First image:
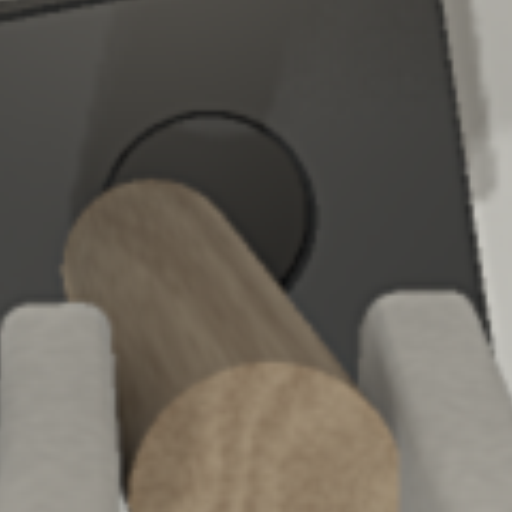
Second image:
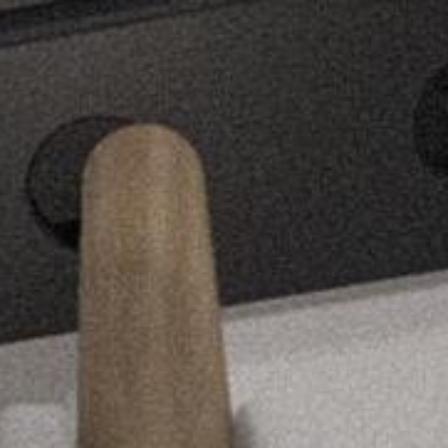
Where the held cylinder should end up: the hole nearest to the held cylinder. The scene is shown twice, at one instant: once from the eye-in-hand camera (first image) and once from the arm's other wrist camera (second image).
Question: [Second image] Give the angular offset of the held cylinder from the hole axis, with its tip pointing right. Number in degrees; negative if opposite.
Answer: 3
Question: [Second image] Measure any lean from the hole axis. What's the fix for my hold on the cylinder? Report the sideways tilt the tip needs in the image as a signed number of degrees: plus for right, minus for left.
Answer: -3°
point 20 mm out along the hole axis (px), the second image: (109, 284)
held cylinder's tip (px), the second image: (142, 182)
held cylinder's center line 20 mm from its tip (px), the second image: (147, 283)
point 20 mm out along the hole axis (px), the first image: (227, 272)
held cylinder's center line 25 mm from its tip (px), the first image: (187, 341)
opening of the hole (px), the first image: (207, 221)
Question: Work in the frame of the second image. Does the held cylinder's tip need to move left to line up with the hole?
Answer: yes
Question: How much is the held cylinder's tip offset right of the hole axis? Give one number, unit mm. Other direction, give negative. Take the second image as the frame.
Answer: 4.1
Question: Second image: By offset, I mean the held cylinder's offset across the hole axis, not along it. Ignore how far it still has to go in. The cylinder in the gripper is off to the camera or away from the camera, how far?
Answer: To the camera, 1.8 mm.
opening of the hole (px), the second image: (99, 187)
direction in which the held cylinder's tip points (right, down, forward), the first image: [-0.05, -0.25, 0.97]
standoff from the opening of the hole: 4.3 mm
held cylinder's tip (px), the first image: (150, 268)
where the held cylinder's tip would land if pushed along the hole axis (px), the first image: (148, 257)
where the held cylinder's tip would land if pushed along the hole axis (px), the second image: (140, 163)
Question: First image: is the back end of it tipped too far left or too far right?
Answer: right
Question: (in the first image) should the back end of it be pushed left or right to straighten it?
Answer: left
